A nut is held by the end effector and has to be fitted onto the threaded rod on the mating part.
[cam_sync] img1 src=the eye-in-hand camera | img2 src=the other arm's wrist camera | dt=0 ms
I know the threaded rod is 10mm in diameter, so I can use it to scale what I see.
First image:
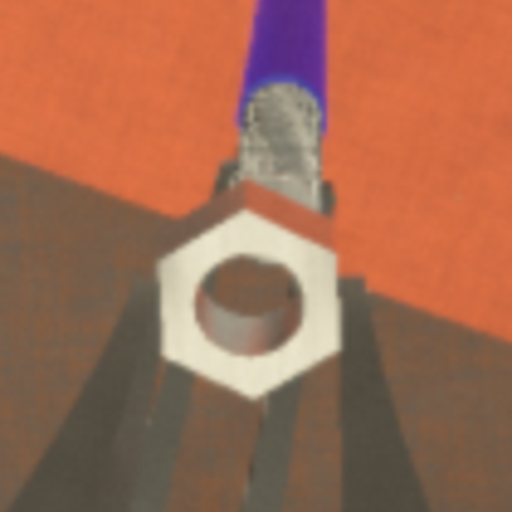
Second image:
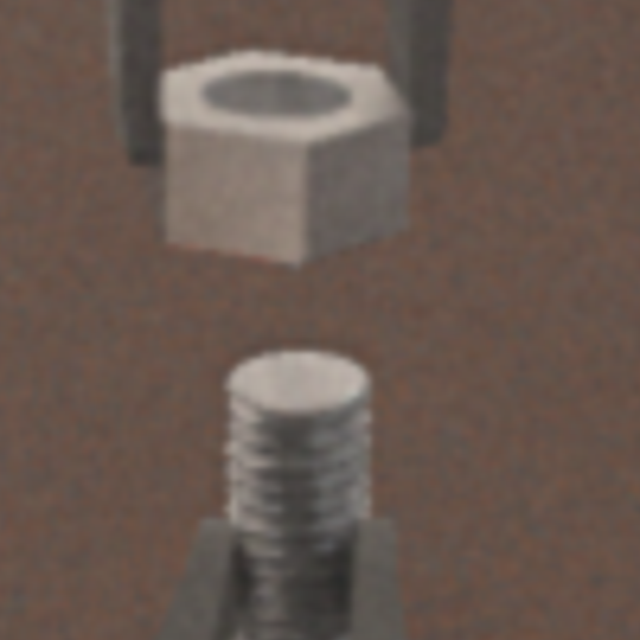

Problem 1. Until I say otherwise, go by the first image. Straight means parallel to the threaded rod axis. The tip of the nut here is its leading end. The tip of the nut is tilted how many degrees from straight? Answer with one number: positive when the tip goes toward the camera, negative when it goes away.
+3.1°
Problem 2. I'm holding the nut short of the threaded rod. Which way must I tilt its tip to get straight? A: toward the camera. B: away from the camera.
B
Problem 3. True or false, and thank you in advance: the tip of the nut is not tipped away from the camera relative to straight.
True
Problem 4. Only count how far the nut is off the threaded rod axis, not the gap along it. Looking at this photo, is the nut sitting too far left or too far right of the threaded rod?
It's sitting too far left.
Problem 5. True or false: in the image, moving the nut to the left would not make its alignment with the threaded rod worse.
False
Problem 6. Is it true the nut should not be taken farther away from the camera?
Yes
